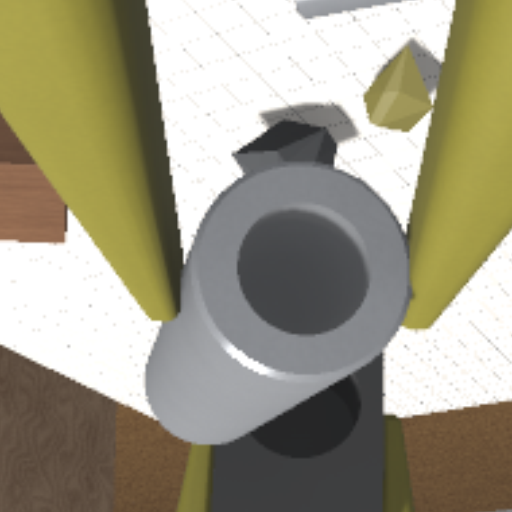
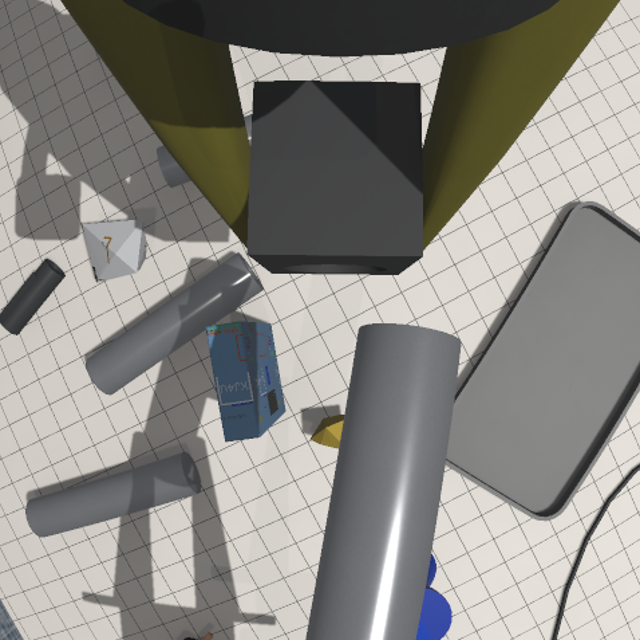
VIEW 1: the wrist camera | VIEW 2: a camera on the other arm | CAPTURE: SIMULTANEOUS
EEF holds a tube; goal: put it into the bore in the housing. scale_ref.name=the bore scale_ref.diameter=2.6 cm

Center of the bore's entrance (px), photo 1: [300, 399]
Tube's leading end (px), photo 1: [208, 380]
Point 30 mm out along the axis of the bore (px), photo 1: [303, 348]
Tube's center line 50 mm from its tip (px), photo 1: [238, 345]
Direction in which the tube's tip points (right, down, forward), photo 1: [-0.15, 0.14, 0.98]
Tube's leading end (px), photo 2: [409, 337]
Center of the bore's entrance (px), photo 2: [335, 269]
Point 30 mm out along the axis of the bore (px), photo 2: [334, 388]
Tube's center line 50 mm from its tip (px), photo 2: [378, 538]
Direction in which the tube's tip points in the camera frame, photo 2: [0.16, -0.93, 0.32]
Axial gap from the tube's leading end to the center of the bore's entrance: 17 mm
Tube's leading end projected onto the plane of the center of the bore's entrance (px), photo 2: [410, 269]
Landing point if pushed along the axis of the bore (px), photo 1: [212, 407]
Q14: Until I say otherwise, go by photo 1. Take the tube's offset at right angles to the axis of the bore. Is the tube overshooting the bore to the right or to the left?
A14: left
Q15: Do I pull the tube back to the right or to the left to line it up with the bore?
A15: right
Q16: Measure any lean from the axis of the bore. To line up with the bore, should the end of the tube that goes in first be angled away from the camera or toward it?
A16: toward
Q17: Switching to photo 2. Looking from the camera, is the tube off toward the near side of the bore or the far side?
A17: Near side
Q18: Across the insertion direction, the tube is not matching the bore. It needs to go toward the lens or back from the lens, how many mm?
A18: Back from the lens, 1 mm.
